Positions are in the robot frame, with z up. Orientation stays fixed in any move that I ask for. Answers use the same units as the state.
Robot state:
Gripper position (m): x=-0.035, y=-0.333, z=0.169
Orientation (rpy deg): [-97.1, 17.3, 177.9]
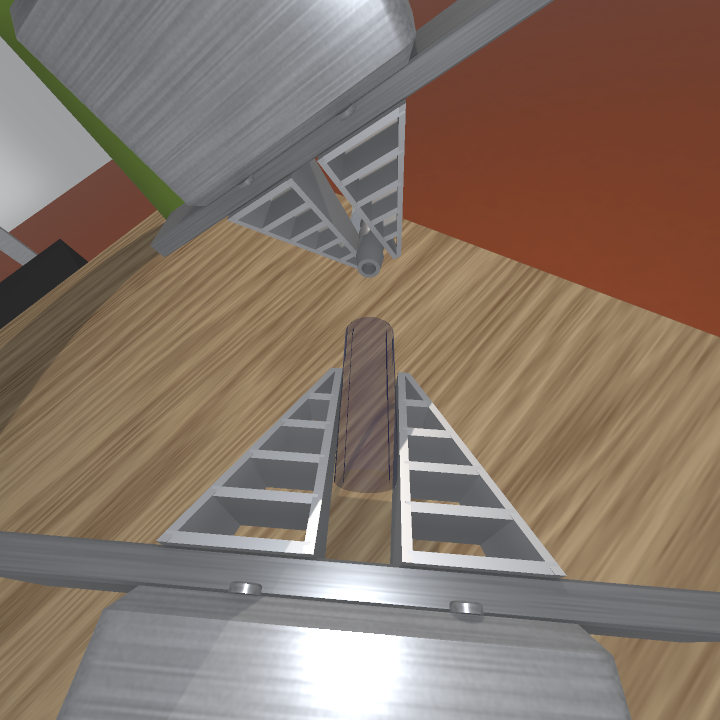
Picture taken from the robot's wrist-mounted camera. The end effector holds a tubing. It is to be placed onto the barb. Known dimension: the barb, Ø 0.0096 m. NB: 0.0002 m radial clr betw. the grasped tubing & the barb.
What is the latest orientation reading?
[-97.1, 17.3, 177.9]
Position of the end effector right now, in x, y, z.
x=-0.035, y=-0.333, z=0.169
